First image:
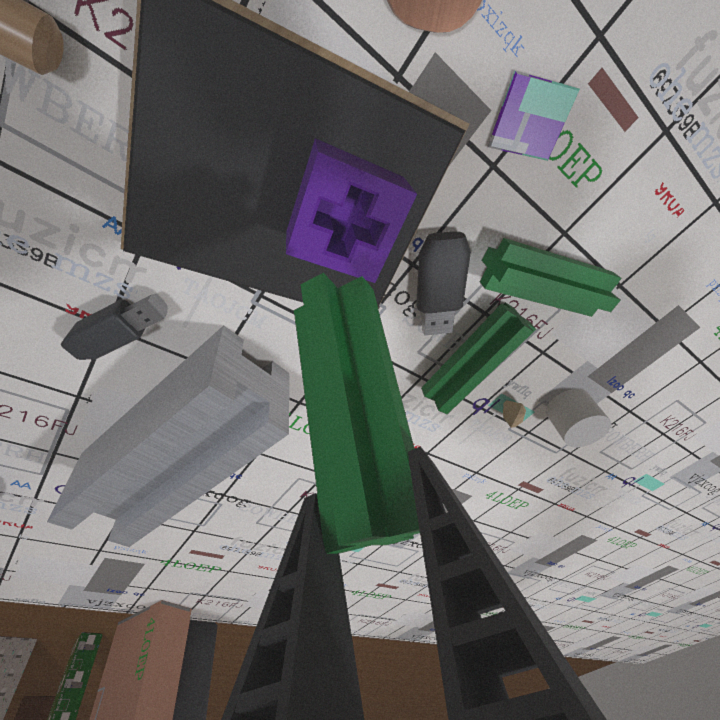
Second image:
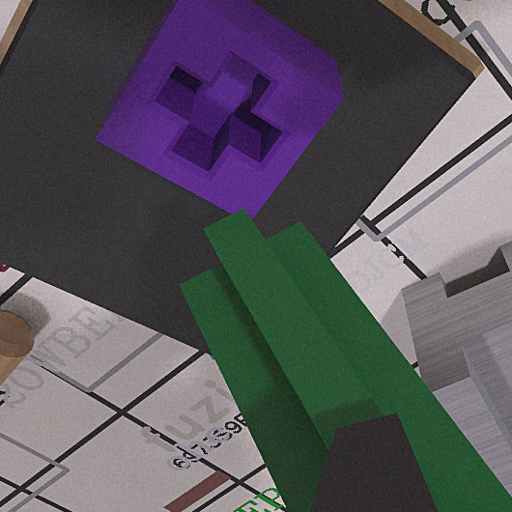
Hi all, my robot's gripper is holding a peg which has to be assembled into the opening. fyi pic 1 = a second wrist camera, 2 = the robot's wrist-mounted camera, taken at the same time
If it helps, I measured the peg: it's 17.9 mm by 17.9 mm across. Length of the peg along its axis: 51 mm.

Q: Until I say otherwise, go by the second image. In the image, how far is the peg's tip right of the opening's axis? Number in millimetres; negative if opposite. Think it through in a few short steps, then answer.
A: Leading end at [248, 267], opening at [219, 119]
Gap along the axis ≈ 28.8 mm
Pushed straight in, it lands at [253, 165]
Its miss has a component of 37.7 px right
Scale that way ≈ 6.34 px/mm
Offset = 37.7 / 6.34 = 5.9 mm
=> 5.9
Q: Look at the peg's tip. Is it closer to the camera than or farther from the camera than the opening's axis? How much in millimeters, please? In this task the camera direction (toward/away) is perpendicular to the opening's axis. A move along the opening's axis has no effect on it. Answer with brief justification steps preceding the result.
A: The second image: leading end at [248, 267], opening at [219, 119]
The first image: leading end at [333, 300], opening at [349, 224]
Let g be the gap along the axis, d the offset away from the second image's camera, and s the offset to the right in the second image
s ≈ 5.9 mm
In the second image it looks 18.6 mm out along the axis: 0.42 g + 0.91 d - 0.05 s = 18.6
In the first image it looks -8.6 mm across the axis (right is positive): -0.98 d - 0.21 s = -8.6
Solving: g = 28.7 mm, d = 7.5 mm
=> Farther, 7.5 mm
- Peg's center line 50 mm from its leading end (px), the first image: [378, 532]
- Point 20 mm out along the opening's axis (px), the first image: [359, 255]
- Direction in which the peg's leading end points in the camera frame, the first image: [-0.18, -0.85, 0.49]
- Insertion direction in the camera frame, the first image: [-0.13, -0.63, 0.77]
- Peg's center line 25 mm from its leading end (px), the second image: [324, 390]
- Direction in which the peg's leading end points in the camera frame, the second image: [-0.46, -0.56, 0.69]
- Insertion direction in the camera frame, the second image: [-0.12, -0.59, 0.80]
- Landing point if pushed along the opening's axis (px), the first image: [325, 248]
